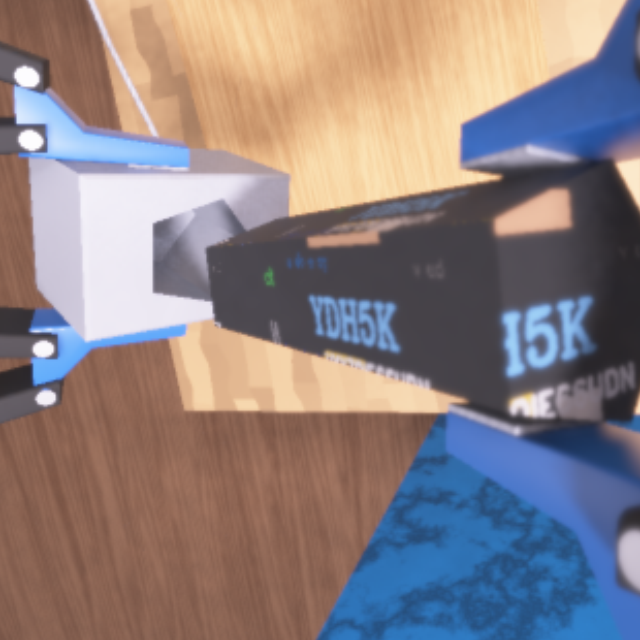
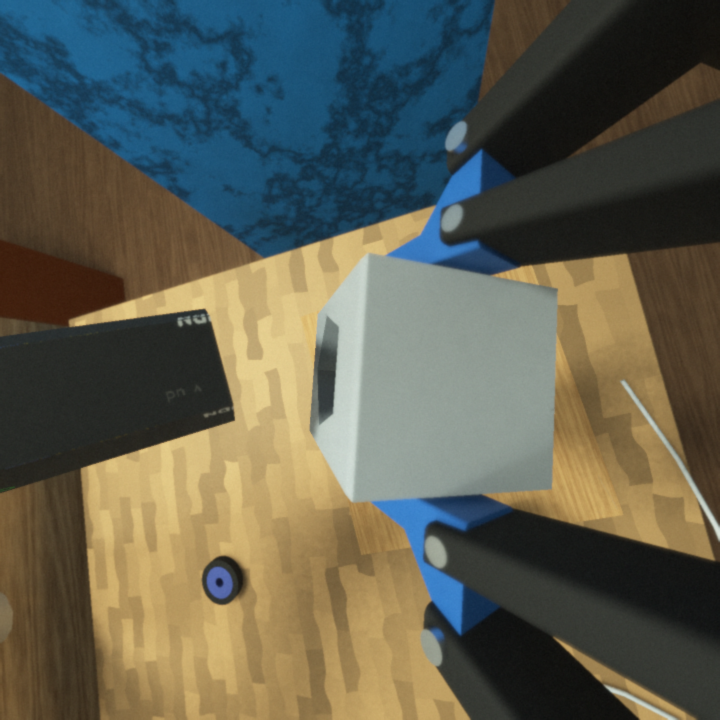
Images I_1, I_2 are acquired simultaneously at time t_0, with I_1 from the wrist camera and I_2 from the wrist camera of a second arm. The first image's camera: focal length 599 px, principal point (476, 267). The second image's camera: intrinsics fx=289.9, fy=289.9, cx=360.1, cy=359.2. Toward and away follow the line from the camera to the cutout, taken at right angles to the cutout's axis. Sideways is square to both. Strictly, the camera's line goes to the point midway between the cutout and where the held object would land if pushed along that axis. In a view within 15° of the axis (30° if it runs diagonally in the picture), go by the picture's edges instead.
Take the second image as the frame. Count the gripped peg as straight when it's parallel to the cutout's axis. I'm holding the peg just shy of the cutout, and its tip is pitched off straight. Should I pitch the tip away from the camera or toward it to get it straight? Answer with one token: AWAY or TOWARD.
TOWARD
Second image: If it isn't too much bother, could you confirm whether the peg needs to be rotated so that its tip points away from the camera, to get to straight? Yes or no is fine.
No
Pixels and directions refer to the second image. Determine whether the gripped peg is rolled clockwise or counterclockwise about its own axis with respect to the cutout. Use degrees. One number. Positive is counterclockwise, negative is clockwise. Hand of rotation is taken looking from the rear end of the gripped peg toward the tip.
1
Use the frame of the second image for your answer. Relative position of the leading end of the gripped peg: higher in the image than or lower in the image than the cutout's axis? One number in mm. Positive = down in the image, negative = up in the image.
0.2
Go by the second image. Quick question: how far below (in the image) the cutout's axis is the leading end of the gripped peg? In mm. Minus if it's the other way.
0.2
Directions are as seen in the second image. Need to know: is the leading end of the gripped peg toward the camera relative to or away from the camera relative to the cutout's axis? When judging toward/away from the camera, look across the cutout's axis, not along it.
away
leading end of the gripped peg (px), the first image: (264, 280)
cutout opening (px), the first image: (203, 253)
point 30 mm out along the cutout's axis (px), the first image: (256, 285)
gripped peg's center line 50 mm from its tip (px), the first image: (346, 284)
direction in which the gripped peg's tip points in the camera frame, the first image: [-0.61, 0.00, 0.79]
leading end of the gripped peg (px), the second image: (220, 363)
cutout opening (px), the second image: (326, 369)
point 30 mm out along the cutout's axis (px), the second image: (206, 362)
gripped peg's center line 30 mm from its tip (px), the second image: (71, 396)
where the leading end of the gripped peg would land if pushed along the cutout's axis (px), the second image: (323, 370)
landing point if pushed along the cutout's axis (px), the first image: (216, 251)
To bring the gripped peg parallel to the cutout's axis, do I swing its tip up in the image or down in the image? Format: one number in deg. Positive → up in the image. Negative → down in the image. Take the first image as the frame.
8
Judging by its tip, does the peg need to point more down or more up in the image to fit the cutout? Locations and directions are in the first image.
up
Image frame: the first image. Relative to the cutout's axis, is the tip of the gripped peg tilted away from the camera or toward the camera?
away
